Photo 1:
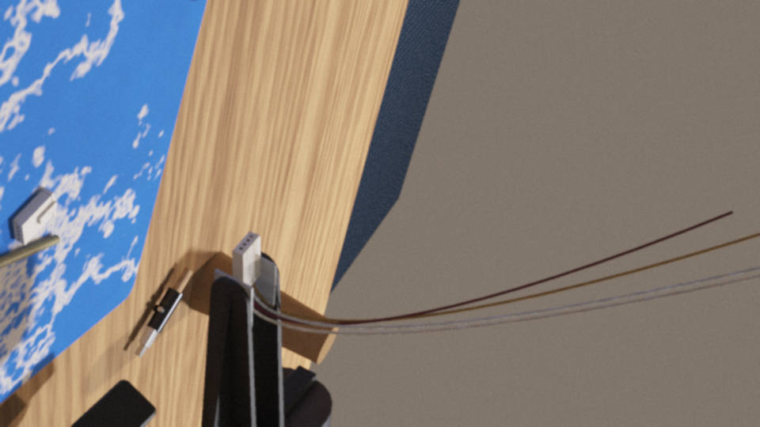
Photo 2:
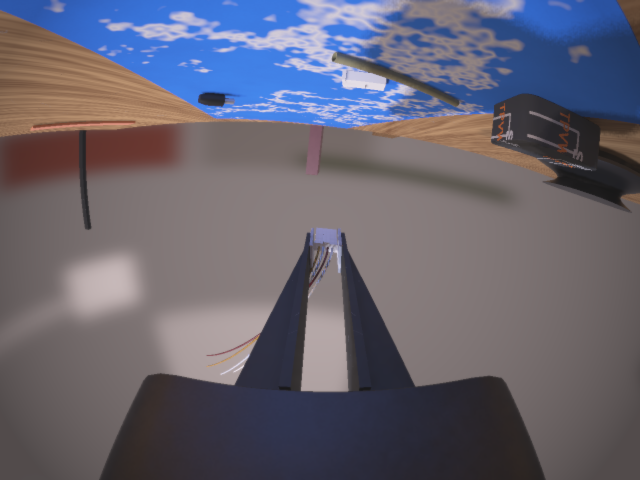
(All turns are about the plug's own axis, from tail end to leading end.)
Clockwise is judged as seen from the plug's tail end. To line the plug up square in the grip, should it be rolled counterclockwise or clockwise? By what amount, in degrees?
counterclockwise, 6°

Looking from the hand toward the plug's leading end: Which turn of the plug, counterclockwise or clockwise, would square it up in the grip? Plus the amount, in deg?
counterclockwise, 6°

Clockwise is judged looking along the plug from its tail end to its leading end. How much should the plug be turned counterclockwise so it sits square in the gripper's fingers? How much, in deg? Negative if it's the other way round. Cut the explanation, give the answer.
6
